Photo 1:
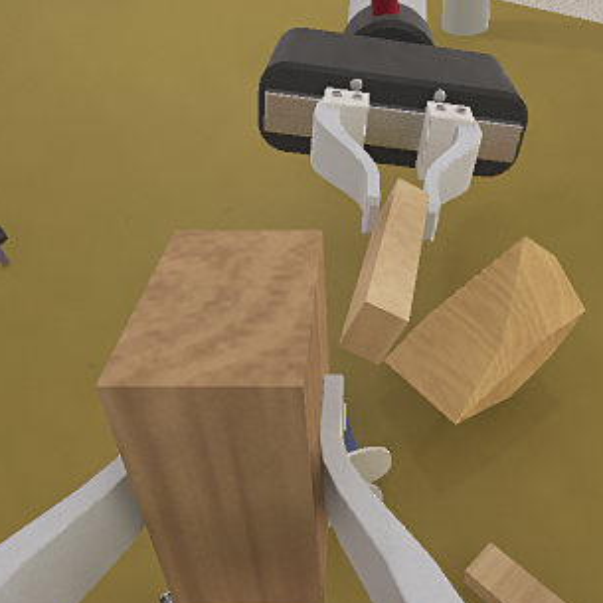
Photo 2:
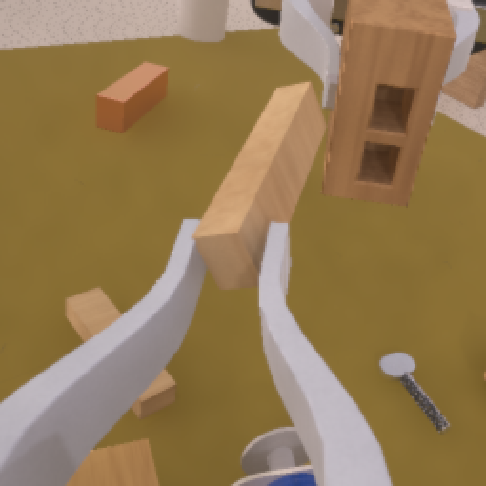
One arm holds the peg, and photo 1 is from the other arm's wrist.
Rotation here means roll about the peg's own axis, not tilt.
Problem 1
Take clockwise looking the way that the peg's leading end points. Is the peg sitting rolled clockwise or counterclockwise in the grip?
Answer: Counterclockwise
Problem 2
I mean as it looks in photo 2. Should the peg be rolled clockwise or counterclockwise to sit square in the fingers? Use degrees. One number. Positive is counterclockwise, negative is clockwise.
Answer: -18
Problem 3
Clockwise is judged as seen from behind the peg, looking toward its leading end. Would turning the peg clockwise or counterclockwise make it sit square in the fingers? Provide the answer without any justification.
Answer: Clockwise
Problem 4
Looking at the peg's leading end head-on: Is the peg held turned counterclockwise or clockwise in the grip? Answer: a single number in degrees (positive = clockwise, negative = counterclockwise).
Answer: 18
